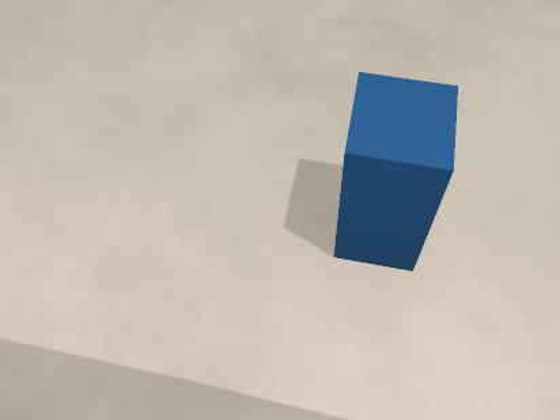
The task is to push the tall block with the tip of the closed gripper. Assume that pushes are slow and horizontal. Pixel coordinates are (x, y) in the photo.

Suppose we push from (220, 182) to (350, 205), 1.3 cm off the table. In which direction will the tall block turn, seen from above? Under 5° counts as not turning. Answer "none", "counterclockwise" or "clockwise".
none
